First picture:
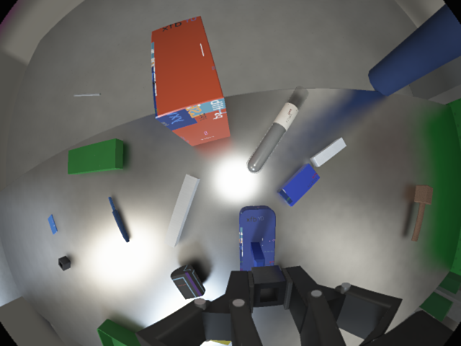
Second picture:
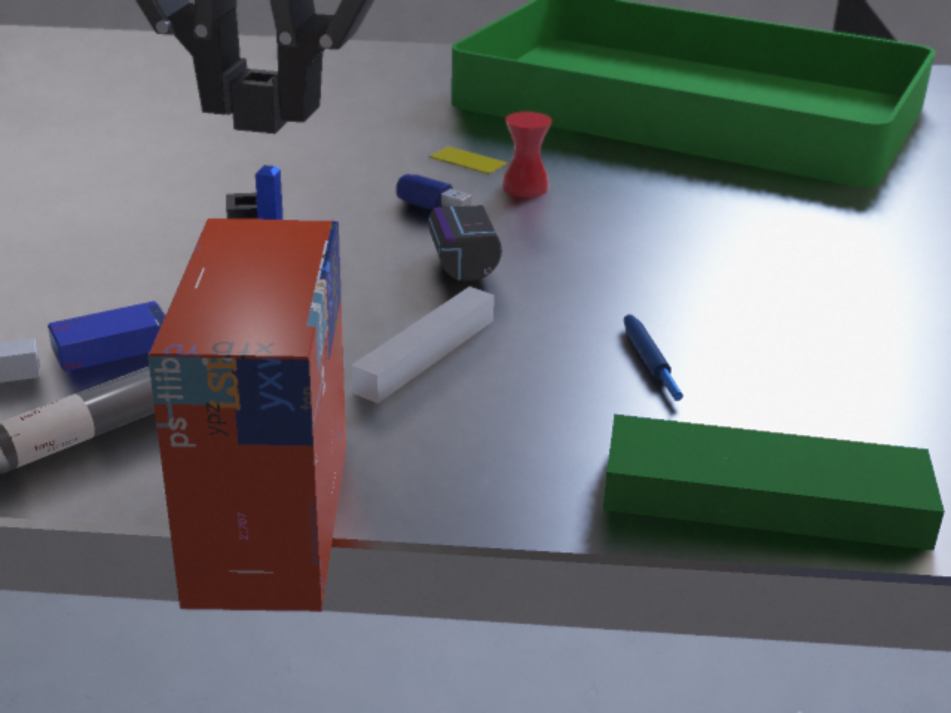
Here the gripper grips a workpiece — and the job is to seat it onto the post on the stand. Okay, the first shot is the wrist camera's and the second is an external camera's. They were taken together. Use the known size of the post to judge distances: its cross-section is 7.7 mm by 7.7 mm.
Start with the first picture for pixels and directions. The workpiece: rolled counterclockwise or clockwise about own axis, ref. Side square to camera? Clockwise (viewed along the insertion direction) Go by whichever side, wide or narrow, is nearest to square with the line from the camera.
clockwise

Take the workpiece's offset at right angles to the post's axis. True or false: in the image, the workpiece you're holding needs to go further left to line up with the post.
True

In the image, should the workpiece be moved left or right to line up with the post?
Left

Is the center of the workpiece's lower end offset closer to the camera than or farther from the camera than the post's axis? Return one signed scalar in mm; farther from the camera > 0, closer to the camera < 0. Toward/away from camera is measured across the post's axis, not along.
0

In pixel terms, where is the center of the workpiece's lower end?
(264, 277)

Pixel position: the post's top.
(259, 265)

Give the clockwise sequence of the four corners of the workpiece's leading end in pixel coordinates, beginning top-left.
(250, 266), (279, 264), (277, 286), (250, 288)

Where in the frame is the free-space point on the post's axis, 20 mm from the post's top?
(263, 280)

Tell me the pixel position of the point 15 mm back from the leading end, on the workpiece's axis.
(268, 291)

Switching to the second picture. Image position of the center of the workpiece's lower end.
(262, 124)

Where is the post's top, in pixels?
(267, 167)

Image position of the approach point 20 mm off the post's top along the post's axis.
(264, 118)

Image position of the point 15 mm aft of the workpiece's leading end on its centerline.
(259, 86)

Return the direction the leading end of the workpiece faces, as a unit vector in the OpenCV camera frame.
[-0.02, 0.86, 0.51]

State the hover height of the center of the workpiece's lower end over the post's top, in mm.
18 mm

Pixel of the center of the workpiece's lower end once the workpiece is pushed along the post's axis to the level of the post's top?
(265, 167)

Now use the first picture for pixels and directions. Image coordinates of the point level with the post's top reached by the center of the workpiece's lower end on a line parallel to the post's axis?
(261, 264)
